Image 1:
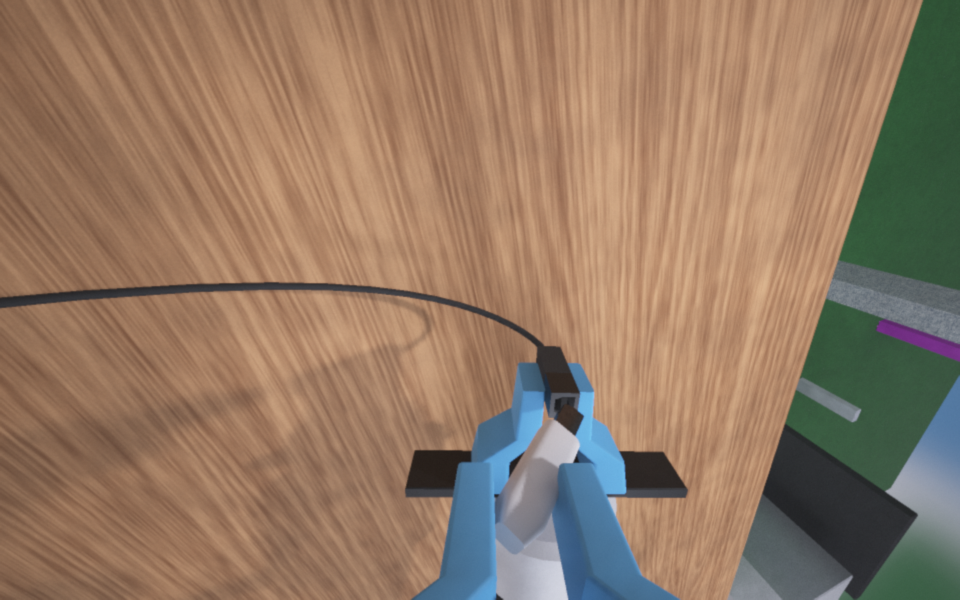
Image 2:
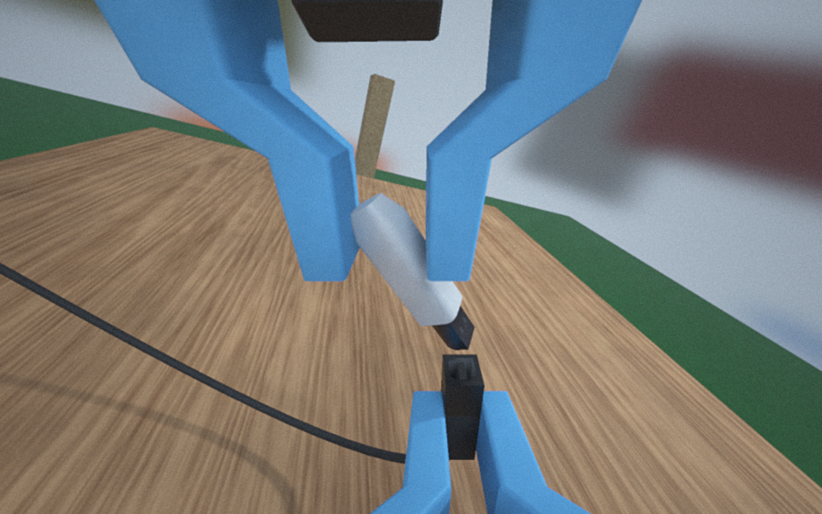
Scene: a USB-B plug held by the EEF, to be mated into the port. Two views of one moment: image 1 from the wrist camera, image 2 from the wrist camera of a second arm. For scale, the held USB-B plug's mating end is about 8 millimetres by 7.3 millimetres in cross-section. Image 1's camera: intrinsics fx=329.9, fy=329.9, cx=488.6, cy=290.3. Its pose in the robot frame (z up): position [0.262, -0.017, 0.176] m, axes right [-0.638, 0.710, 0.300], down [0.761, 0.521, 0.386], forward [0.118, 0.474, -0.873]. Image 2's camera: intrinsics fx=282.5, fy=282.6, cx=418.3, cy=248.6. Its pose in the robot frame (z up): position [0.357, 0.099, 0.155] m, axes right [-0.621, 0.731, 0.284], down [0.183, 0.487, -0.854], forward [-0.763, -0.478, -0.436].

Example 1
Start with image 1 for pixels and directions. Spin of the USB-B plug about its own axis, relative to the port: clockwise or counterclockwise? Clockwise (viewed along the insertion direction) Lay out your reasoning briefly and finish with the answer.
Across its tip, its midline runs from [561, 407] to [578, 421]
Matched to the port, that would run from [559, 410] to [580, 418]
So it's rolled about 25° clockwise
Answer: clockwise
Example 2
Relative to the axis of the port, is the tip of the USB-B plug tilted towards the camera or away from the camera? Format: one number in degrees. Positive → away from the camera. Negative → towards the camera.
+12
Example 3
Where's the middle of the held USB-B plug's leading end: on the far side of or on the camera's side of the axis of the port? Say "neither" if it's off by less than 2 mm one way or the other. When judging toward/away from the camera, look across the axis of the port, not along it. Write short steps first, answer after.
Image 1: tip at [569, 414], port at [564, 405]
Image 2: tip at [461, 339], port at [462, 368]
Let g be the gap along the axis, d the offset away from image 1's camera, and s the offset to the right in image 1
s ≈ 0.8 mm
In image 1 it looks 3.3 mm out along the axis: 0.67 g + 0.74 d = 3.3
In image 2 it looks 7.9 mm out along the axis: 0.68 g - 0.61 d + 0.4 s = 7.9
Solving: g = 8.4 mm, d = -3.1 mm
Answer: camera's side
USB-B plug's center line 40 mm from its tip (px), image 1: [521, 510]
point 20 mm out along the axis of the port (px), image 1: [578, 447]
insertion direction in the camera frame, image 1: [-0.02, -0.36, 0.93]
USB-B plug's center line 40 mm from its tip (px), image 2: [384, 230]
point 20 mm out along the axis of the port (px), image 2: [467, 313]
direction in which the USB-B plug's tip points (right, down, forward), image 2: [0.52, 0.77, 0.36]
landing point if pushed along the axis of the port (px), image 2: [459, 360]
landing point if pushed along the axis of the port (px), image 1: [564, 398]
